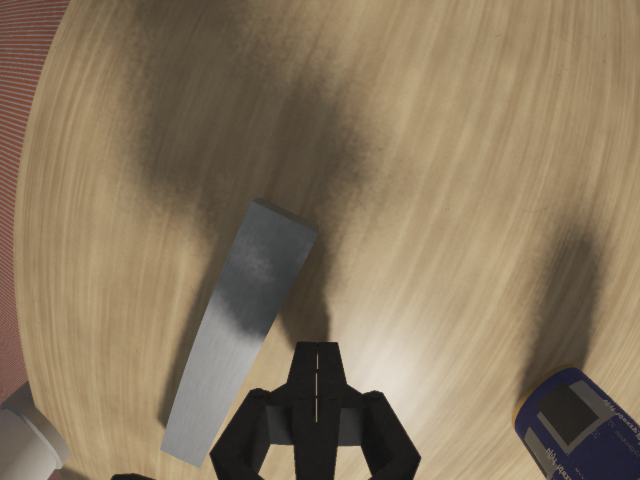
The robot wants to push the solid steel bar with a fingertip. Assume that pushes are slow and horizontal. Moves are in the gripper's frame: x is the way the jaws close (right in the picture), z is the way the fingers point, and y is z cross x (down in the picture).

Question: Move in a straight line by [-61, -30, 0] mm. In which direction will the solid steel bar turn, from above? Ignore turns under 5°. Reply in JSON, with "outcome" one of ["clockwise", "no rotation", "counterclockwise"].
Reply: {"outcome": "counterclockwise"}

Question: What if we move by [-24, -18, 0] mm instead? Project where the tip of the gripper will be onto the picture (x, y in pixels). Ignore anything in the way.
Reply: [266, 325]
